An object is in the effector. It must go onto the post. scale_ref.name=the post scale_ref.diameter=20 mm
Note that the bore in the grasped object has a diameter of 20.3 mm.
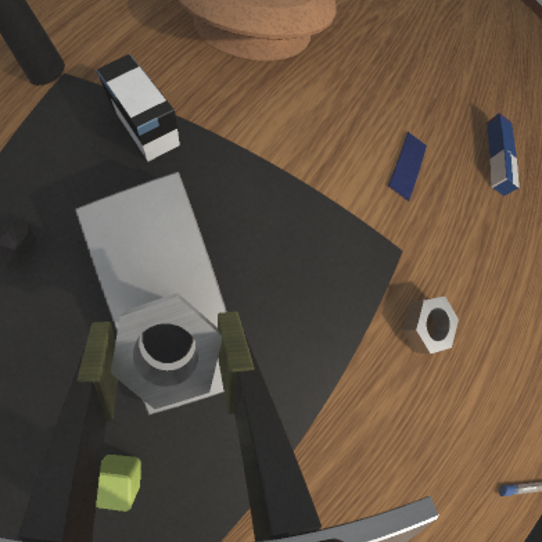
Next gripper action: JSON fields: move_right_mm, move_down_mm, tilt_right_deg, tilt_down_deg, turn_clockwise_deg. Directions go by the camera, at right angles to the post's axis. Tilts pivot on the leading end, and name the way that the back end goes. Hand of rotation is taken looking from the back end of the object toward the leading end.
{"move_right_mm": -0.1, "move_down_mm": 0.0, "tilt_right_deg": 0, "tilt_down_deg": 0, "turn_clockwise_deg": 0}
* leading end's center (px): (167, 343)
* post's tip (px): (167, 339)
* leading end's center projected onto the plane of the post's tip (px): (167, 338)
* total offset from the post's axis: 0.1 mm
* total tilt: 0 deg
